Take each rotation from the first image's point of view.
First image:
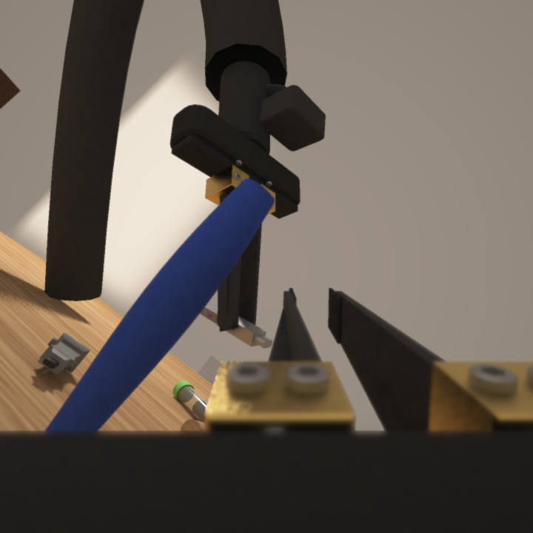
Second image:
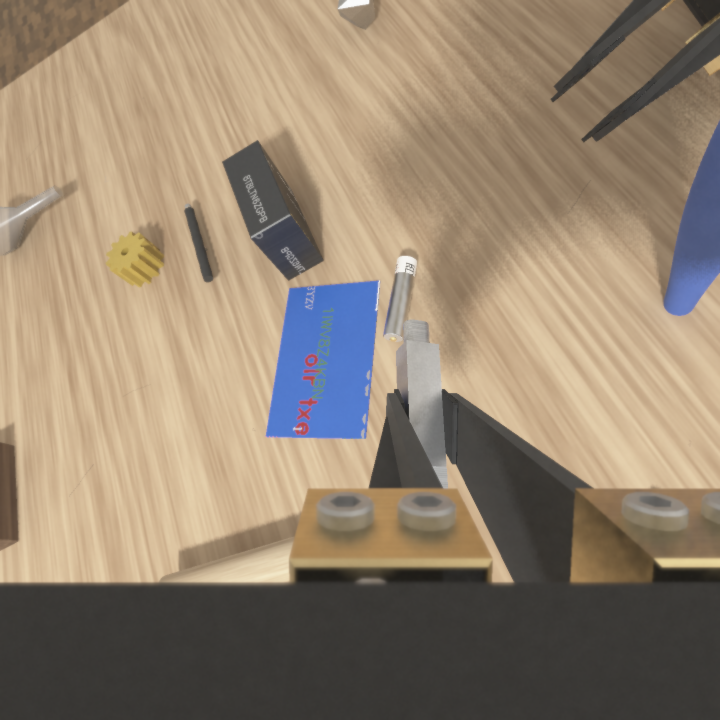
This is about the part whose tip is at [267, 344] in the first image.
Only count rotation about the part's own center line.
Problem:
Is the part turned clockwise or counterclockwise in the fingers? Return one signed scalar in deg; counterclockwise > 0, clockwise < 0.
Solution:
17
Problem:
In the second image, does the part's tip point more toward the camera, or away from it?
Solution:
away
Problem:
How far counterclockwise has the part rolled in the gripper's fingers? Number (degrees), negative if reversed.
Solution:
17
